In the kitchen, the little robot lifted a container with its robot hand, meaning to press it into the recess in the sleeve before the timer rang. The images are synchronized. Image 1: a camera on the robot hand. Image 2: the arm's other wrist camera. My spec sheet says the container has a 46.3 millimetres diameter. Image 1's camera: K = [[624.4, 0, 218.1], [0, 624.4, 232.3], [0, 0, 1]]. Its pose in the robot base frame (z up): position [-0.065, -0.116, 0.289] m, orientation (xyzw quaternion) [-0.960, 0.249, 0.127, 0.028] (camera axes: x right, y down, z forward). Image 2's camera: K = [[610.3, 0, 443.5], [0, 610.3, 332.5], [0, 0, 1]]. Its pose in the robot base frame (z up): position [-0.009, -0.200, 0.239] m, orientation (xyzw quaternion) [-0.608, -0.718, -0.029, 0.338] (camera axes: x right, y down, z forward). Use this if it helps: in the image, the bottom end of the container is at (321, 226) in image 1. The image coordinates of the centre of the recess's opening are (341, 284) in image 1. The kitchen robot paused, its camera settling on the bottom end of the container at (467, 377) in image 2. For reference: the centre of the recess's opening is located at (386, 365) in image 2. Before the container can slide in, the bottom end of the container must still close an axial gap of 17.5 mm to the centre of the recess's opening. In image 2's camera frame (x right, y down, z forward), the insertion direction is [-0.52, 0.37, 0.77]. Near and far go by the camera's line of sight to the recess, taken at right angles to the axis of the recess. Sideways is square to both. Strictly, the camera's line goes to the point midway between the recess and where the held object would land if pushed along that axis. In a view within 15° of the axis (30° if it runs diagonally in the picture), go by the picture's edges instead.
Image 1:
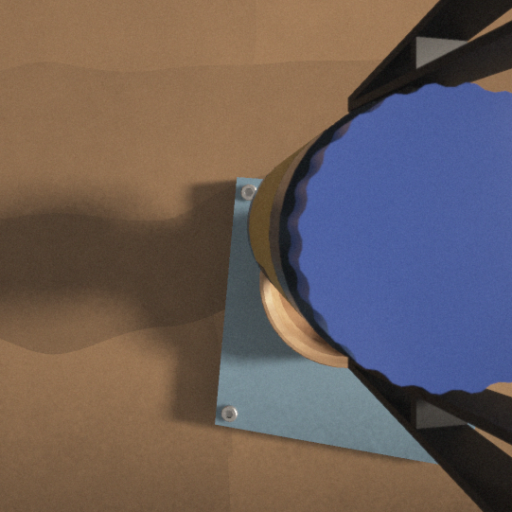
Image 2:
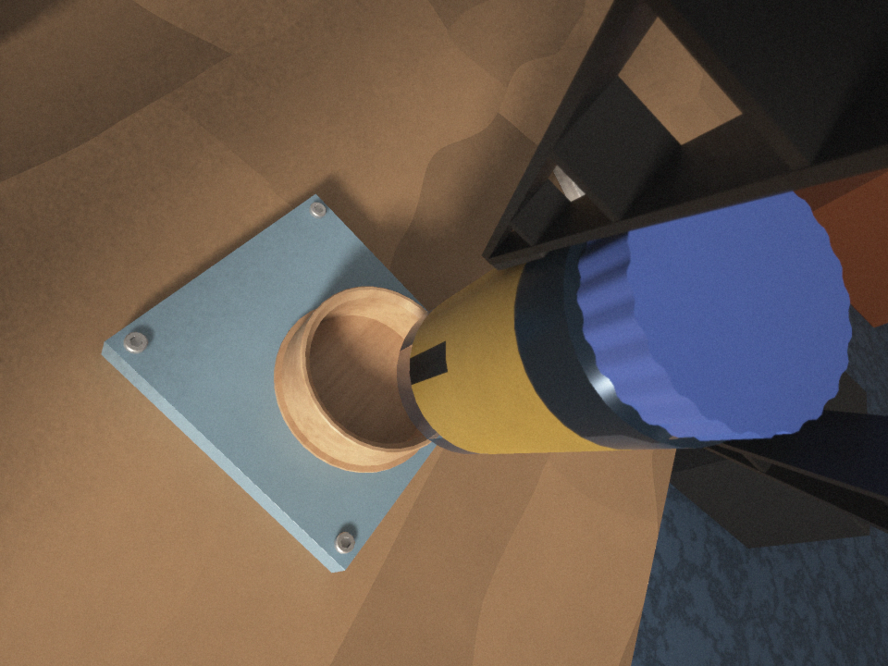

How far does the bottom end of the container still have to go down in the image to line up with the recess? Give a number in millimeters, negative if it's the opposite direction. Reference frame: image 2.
-16.6
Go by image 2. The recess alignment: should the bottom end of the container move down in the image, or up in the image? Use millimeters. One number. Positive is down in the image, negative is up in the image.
-16.6
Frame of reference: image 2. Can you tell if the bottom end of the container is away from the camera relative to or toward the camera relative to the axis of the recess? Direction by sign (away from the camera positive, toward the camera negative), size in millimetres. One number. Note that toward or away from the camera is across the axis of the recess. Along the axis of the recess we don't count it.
+11.1
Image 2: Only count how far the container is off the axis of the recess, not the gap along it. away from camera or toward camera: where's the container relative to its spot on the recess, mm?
away from camera, 11.1 mm
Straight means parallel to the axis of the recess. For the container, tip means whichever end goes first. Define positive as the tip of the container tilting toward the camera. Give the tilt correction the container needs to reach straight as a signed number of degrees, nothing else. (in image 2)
15
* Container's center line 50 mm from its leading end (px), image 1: (360, 230)
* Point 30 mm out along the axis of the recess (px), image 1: (334, 293)
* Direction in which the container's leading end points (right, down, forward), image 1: [-0.01, -0.03, 1.00]
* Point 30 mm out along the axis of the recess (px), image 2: (434, 330)
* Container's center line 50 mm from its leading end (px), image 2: (555, 349)
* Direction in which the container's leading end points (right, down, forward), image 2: [-0.37, 0.19, 0.91]
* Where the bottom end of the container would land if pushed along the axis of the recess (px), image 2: (438, 393)
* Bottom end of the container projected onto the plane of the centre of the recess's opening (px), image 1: (326, 226)
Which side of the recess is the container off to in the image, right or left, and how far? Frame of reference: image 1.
Left, 5.0 mm
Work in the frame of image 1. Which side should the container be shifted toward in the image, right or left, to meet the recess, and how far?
Right, 5.0 mm
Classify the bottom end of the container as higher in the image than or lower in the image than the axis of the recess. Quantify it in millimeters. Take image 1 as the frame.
Higher, 19.3 mm
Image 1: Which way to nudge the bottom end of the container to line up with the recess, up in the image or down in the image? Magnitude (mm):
Down, 19.3 mm
